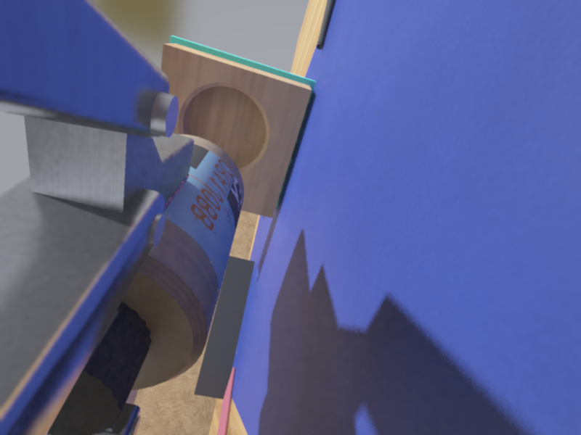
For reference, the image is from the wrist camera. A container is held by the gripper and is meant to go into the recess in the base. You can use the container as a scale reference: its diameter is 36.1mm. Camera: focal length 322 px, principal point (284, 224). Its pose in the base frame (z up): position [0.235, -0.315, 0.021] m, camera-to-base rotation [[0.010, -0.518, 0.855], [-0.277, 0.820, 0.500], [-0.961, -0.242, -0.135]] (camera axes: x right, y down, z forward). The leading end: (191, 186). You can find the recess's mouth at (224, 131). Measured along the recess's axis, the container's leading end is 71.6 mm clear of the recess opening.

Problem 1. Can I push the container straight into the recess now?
Yes. It's lined up and straight, so guide it straight in.

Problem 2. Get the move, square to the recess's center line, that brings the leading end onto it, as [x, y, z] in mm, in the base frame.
[0.0, -1.2, 0.9]

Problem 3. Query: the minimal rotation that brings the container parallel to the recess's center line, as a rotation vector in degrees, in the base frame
[0, 0, 0]
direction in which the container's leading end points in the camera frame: [0.00, -0.49, 0.87]
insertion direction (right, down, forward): [0.00, -0.49, 0.87]
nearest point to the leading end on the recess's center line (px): (189, 182)
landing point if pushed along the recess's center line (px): (225, 134)
